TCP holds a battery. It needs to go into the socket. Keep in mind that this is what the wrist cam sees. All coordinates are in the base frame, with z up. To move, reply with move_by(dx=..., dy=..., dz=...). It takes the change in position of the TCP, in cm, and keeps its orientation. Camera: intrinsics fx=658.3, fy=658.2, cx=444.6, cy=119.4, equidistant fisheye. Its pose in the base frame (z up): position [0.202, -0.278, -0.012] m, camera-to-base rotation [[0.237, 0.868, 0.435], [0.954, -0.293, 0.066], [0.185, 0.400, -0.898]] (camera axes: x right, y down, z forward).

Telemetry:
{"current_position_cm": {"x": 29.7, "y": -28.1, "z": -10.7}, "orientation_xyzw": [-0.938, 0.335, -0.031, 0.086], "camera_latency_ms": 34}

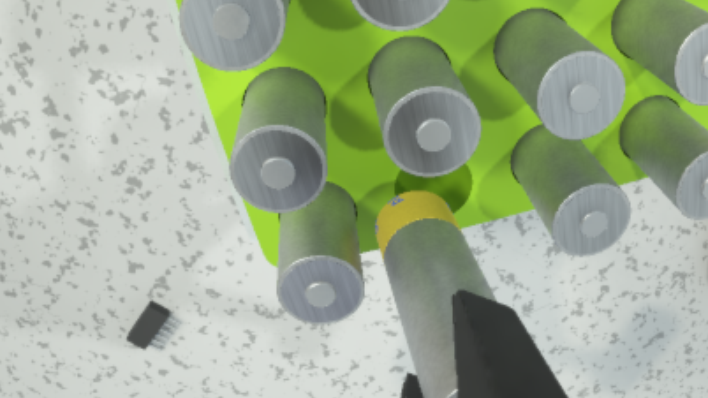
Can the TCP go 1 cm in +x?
move_by(dx=1.0, dy=0.0, dz=0.0)
